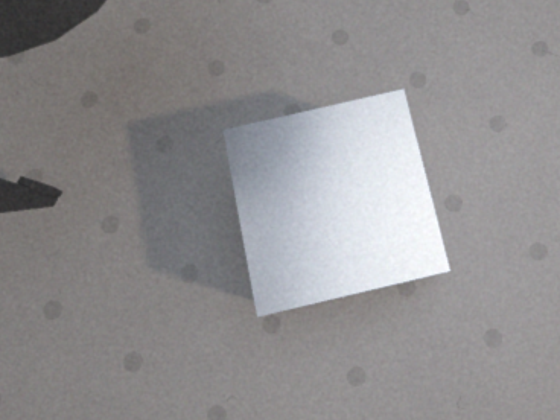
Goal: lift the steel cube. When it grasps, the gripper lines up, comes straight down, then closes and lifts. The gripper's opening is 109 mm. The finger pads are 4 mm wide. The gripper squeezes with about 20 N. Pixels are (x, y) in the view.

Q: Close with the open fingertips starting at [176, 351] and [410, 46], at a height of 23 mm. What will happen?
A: It slips out as the fingers close.
